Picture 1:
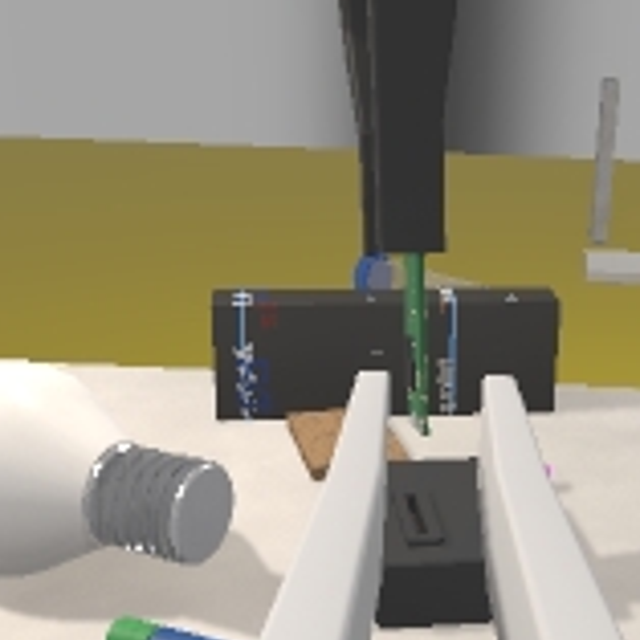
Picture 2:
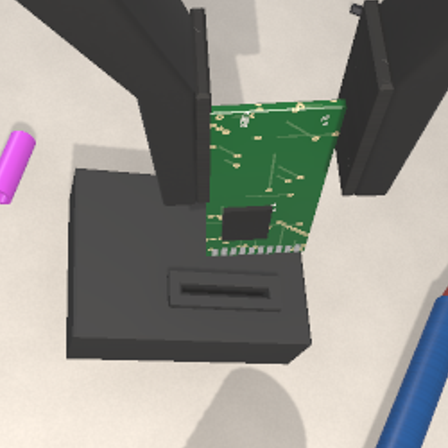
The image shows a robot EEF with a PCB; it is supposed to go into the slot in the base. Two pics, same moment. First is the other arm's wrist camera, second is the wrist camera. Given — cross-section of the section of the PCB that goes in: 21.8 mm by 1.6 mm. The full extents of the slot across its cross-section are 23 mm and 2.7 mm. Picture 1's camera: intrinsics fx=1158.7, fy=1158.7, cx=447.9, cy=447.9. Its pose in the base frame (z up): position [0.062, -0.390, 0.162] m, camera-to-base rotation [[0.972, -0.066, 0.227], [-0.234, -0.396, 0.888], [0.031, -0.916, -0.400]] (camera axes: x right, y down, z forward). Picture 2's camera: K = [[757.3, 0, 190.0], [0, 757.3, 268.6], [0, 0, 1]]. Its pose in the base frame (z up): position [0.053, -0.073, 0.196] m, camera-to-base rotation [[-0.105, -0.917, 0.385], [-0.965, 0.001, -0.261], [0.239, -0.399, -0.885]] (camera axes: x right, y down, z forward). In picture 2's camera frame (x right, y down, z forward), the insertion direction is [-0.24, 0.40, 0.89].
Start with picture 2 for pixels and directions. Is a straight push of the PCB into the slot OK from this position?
No. Swing the PCB's top 14.8 deg to the right, pivoting on its tip. Then slide it straight in.
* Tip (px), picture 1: (419, 430)
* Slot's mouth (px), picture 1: (416, 512)
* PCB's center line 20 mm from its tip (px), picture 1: (416, 349)
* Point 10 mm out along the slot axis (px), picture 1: (417, 477)
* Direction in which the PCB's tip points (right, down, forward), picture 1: [0.03, 0.99, 0.16]
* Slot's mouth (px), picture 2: (226, 290)
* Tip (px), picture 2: (254, 251)
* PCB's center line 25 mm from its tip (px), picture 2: (262, 198)
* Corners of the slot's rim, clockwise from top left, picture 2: (181, 282), (269, 287), (270, 297), (182, 293)
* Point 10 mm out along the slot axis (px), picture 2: (238, 274)
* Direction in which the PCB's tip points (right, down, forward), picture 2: [0.02, 0.39, 0.92]
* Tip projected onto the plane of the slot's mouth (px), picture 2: (226, 289)
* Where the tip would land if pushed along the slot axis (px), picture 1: (417, 512)
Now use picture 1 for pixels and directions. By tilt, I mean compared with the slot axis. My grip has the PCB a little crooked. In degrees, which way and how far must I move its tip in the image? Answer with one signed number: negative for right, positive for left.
3.1°
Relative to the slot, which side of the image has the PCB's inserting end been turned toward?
Right
